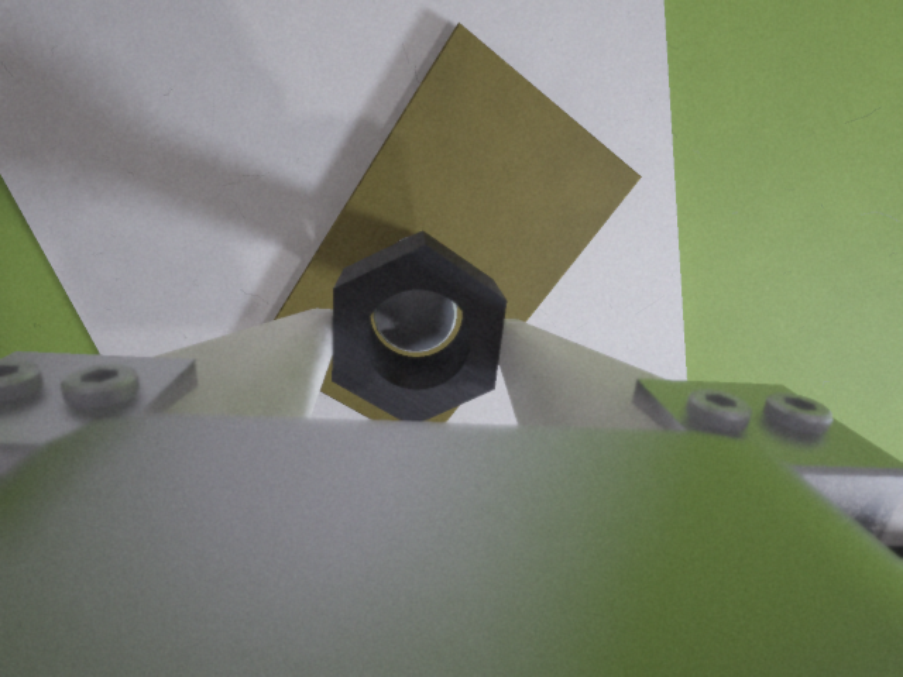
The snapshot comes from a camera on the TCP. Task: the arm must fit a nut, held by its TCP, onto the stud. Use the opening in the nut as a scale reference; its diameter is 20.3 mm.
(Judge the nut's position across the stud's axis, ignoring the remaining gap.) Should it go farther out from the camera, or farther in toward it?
Farther out from the camera, 2 mm.
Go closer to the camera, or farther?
Farther.
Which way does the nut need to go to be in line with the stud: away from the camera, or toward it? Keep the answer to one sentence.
It needs to go away from the camera.
